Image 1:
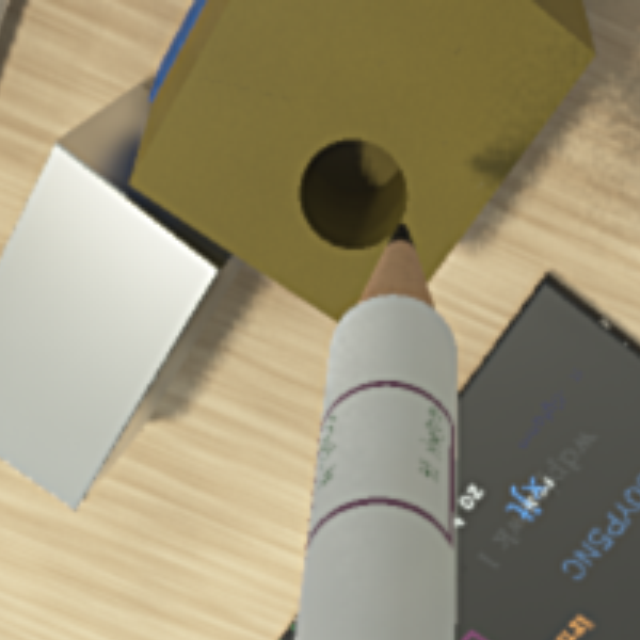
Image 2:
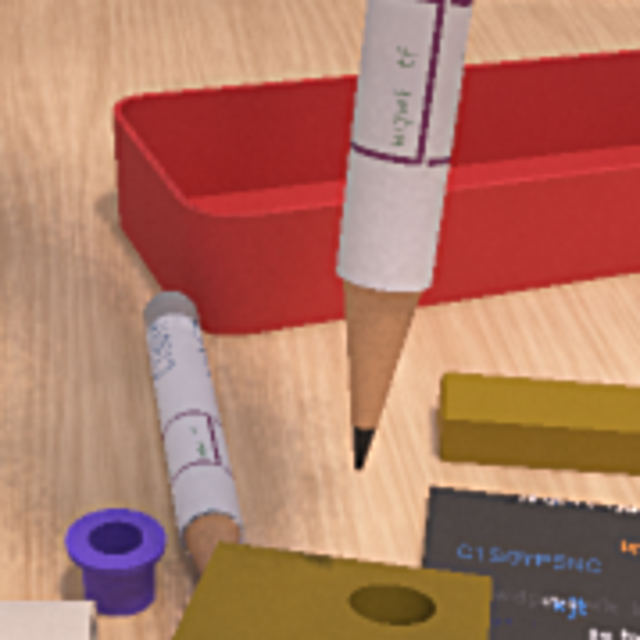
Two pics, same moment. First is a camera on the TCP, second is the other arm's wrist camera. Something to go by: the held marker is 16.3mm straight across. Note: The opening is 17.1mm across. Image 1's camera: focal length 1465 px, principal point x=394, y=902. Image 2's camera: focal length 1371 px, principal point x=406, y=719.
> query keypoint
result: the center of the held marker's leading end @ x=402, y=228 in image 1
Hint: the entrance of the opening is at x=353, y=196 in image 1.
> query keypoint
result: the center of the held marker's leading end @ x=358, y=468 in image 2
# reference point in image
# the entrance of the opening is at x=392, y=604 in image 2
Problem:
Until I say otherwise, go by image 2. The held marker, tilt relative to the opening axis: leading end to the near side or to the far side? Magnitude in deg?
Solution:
1° to the far side
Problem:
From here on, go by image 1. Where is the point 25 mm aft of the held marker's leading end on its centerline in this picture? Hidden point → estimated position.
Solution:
x=396, y=315
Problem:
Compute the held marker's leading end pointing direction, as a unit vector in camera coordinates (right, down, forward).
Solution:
[0.03, -0.76, 0.65]
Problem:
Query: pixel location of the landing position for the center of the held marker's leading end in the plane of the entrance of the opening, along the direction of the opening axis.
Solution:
x=401, y=156
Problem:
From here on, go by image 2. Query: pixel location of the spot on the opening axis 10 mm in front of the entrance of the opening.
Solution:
x=397, y=557
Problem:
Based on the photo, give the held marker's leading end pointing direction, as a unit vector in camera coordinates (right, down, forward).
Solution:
[-0.14, 0.83, 0.54]
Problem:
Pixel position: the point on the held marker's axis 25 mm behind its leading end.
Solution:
x=375, y=337
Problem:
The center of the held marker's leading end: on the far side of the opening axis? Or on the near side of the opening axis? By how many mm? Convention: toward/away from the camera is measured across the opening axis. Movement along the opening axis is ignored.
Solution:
3.3 mm to the far side
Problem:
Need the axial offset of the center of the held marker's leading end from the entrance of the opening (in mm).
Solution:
25.6
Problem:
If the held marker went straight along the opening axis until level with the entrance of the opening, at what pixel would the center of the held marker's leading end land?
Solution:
x=346, y=591
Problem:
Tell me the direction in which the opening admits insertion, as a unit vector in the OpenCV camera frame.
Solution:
[-0.11, 0.84, 0.53]
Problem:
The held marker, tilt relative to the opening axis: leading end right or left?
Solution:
left
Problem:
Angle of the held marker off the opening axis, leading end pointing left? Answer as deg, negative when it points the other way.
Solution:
+2
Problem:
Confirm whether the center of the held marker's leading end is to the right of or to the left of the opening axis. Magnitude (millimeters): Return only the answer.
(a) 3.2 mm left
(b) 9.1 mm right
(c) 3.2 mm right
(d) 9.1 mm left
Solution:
d
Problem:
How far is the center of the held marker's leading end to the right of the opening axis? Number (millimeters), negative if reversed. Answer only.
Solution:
-9.1
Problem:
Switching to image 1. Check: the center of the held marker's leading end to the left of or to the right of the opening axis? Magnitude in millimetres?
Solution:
7.4 mm right
